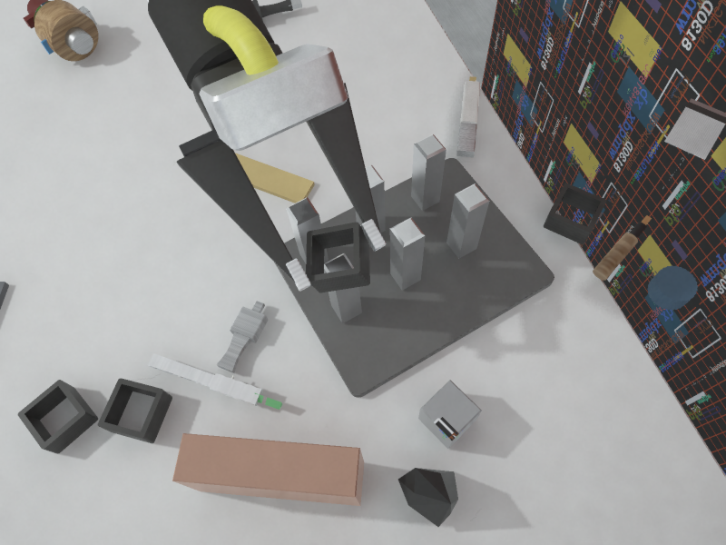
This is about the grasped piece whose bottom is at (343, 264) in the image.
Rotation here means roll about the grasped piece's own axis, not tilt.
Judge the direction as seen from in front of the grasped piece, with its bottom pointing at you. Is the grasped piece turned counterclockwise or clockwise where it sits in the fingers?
Counterclockwise
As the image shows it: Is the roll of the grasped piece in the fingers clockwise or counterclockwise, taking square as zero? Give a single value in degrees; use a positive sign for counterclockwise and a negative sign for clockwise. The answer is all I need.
-30
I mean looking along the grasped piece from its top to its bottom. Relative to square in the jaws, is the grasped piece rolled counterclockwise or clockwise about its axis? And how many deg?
Clockwise, 30 deg
